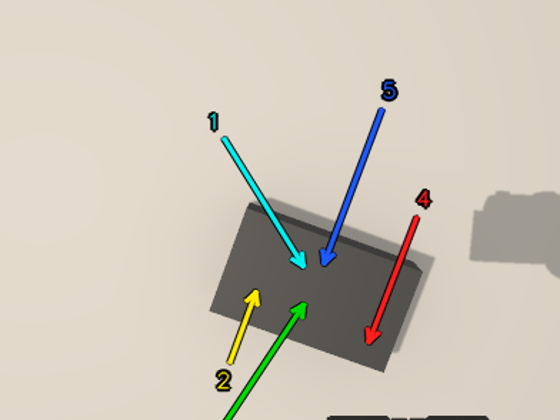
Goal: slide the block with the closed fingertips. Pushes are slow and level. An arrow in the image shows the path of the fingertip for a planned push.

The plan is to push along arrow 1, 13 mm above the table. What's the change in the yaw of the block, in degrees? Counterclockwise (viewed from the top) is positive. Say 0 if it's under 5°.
11
